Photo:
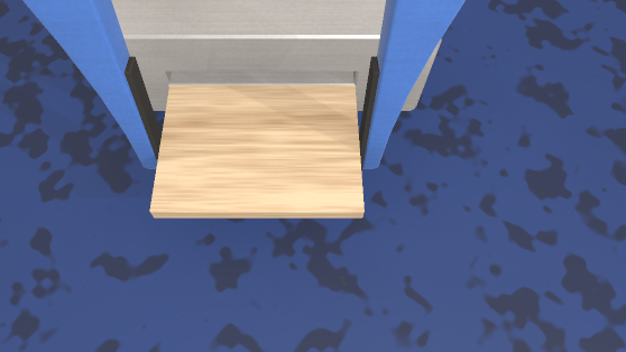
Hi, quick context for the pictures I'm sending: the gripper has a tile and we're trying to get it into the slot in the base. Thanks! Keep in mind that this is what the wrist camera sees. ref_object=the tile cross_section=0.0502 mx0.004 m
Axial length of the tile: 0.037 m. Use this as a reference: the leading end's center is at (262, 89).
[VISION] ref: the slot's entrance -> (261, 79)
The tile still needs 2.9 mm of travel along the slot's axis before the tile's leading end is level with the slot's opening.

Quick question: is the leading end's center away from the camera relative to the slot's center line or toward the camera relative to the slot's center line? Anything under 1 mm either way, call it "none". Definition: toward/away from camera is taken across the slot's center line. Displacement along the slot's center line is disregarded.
none
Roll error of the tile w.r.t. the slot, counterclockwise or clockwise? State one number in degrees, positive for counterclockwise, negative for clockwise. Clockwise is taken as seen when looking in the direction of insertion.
0
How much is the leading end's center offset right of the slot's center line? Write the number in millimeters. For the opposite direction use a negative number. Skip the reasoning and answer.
0.6
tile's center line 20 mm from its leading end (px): (260, 152)
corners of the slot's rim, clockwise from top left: (164, 72), (356, 72), (354, 85), (169, 85)
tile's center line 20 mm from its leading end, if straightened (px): (260, 153)
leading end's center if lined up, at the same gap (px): (260, 87)
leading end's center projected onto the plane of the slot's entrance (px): (263, 80)
